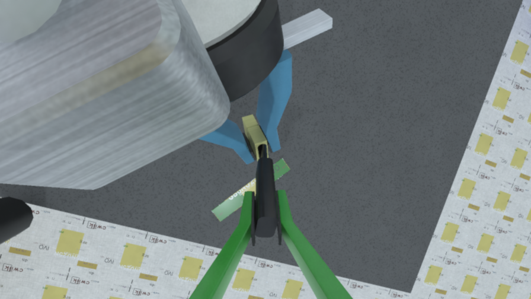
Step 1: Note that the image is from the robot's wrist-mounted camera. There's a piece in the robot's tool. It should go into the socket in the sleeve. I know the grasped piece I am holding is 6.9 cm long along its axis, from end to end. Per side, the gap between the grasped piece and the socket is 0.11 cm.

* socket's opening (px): (262, 151)
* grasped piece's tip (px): (263, 151)
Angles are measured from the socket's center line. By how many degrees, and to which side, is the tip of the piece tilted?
14.6° to the right
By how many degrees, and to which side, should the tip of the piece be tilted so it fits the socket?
14.6° to the left
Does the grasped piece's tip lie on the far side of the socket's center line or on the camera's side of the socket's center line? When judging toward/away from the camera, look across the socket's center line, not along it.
camera's side
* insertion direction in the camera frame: [-0.35, -0.68, 0.65]
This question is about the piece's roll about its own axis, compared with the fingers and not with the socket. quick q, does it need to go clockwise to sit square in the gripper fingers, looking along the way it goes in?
no
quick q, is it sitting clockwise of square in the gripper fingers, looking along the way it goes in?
yes
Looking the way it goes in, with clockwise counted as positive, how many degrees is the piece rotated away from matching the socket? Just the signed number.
+14.8
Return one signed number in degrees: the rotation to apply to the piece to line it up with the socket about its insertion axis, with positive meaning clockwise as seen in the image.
-14.8
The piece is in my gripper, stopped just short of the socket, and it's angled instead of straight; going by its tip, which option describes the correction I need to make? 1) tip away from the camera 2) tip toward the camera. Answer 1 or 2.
2
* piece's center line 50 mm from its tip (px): (265, 199)
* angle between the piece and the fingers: 0.0°
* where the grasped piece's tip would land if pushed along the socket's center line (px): (261, 147)
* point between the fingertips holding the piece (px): (265, 196)
